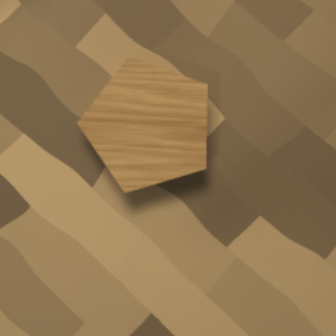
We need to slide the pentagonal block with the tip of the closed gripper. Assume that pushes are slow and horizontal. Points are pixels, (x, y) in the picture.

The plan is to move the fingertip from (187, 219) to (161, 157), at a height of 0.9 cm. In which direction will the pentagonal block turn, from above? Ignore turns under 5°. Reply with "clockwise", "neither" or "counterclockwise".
neither
